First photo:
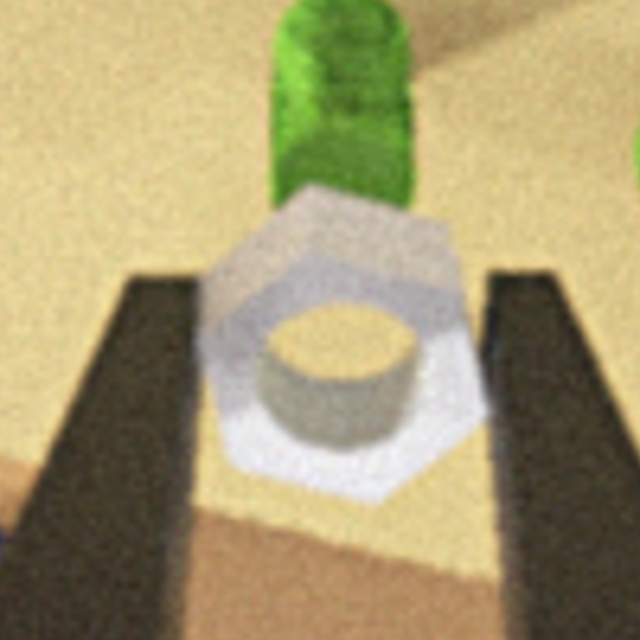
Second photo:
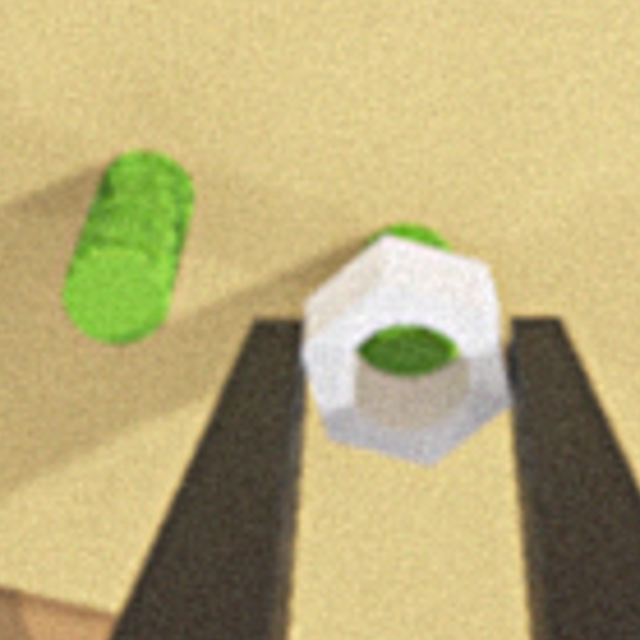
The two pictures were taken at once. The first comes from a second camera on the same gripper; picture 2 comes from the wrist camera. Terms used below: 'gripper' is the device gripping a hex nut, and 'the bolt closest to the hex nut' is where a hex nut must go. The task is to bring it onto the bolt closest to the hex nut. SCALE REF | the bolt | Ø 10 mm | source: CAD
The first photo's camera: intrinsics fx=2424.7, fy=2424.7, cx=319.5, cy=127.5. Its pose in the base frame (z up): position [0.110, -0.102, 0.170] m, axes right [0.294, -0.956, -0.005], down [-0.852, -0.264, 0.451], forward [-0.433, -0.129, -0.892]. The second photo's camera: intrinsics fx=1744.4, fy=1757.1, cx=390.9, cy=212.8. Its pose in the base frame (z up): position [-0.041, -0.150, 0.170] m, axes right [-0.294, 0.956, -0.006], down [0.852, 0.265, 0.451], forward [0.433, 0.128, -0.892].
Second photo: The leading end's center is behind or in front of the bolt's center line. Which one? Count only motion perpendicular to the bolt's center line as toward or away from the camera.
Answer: In front
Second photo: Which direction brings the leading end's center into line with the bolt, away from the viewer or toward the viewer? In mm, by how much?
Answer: Away, 7 mm
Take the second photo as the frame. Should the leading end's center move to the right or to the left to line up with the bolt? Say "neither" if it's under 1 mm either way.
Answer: neither
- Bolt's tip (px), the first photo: (342, 187)
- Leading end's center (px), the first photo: (342, 307)
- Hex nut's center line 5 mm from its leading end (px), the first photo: (342, 349)
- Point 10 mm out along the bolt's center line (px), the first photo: (343, 266)
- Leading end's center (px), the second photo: (407, 325)
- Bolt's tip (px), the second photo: (407, 378)
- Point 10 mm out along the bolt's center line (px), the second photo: (407, 440)
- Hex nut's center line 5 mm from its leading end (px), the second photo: (407, 355)
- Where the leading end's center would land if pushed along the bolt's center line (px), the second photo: (407, 309)
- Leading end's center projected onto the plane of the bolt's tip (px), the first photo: (342, 285)
